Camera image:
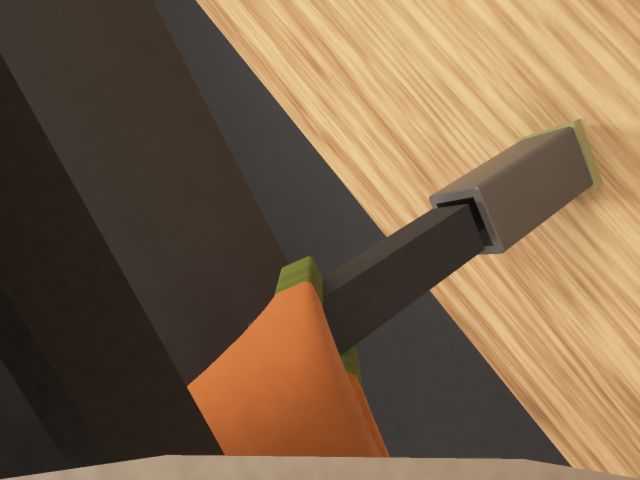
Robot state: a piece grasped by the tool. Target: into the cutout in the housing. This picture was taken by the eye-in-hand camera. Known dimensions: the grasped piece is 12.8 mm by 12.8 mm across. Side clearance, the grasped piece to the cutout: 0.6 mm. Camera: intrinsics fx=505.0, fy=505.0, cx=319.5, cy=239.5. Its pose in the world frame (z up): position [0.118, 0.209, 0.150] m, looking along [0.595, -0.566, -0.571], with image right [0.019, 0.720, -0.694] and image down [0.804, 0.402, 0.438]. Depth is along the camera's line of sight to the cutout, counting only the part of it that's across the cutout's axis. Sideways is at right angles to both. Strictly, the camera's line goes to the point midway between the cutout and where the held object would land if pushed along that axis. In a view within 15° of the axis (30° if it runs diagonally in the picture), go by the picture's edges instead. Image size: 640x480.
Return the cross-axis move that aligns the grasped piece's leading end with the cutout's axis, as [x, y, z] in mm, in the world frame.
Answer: [-0.2, 0.1, 0.0]
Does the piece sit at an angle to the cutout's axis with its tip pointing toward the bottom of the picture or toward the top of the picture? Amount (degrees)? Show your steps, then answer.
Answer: Tip at [459, 227]
30 mm back along its center line: [379, 281]
If it were straight, that would be at [378, 282]
The difference has a component of 0.2 px toward the top of the picture
At about 4.21 px/mm, that's 0.2 / 4.21 = 0.0 mm
Its rear end leans asin(0.0 / 30) = 0° that way
Answer: 0°
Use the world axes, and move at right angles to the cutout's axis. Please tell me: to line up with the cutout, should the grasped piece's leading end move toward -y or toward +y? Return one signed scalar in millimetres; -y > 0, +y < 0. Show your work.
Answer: Move toward the bottom of the picture ≈ -0.1 mm, along [0.59, 0.81, 0.05]
Move further from the camera ≈ -0.2 mm, along [0.80, -0.58, -0.14]
y: -0.1 × 0.81 + -0.2 × -0.58 = 0.0 mm
Answer: 0.0
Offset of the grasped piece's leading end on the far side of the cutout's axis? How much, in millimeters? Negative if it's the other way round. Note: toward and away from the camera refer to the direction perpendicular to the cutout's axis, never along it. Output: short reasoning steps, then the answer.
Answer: Tip at [459, 227], cutout at [463, 224]
Gap along the axis ≈ 1.8 mm
Pushed straight in, it lands at [463, 224]
Its miss has a component of 0.5 px further from the camera
Scale that way ≈ 2.51 px/mm
Offset = 0.5 / 2.51 = 0.2 mm
Answer: 0.2
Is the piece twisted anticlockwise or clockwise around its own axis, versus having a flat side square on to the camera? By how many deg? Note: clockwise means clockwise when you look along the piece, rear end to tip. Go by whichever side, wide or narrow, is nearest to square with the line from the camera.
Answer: 21° clockwise
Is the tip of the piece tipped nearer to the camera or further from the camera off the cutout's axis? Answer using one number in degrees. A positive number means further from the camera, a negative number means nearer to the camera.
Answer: 2
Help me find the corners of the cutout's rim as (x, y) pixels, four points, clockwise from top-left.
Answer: [436, 203], [473, 196], [493, 245], [455, 248]
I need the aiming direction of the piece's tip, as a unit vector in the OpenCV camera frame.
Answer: [0.76, -0.44, 0.48]
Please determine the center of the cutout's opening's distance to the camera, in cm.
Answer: 14.1 cm
